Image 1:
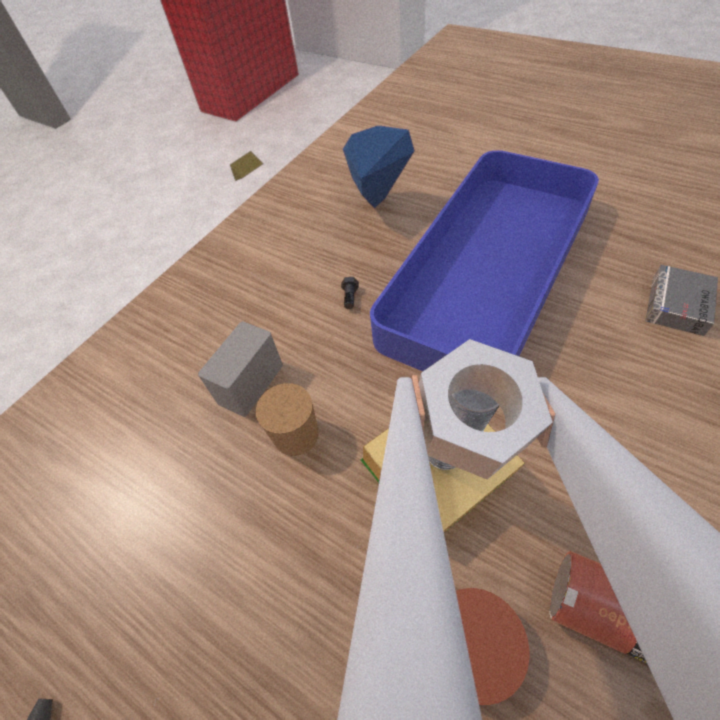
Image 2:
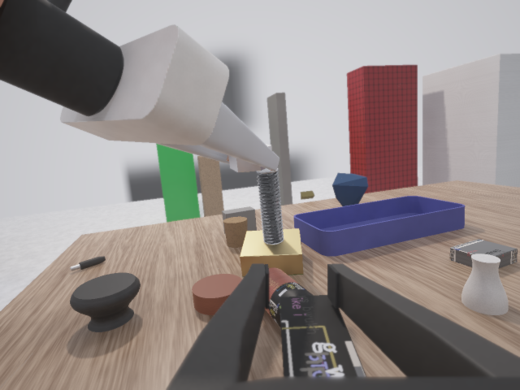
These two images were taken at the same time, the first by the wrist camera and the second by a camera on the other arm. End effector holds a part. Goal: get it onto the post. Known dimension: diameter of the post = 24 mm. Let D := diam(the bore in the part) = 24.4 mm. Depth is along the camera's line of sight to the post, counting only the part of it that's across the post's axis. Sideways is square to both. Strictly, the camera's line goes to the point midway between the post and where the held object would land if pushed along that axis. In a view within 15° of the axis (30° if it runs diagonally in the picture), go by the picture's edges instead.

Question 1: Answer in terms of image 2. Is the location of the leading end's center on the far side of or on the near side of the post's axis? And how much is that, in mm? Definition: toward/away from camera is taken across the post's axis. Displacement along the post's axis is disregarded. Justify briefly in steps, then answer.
Image 2: leading end at [251, 166], post at [267, 169]
Image 1: leading end at [472, 419], post at [477, 383]
Let g be the gap along the axis, d the offset away from image 2's camera, and s the offset to the right in image 2
s ≈ -16.0 mm
In image 2 it looks 3.9 mm out along the axis: 0.97 g + 0.24 d + 0.01 s = 3.9
In image 1 it looks 4.0 mm across the axis (right is positive): -0.95 d + 0.3 s = 4.0
Solving: g = 6.5 mm, d = -9.3 mm
=> Near side, 9.3 mm

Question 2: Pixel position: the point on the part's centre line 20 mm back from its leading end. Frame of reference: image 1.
[484, 397]

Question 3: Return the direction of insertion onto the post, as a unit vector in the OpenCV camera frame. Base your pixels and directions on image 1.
[0.00, 0.48, 0.88]

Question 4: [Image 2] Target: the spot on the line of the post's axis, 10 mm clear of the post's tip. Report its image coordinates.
[266, 160]

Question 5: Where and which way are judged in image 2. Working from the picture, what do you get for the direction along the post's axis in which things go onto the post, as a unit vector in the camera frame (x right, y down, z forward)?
[0.10, 0.95, 0.30]

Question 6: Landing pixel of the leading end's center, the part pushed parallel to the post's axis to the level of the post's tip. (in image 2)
[252, 173]

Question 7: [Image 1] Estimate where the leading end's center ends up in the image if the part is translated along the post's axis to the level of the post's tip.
[468, 426]
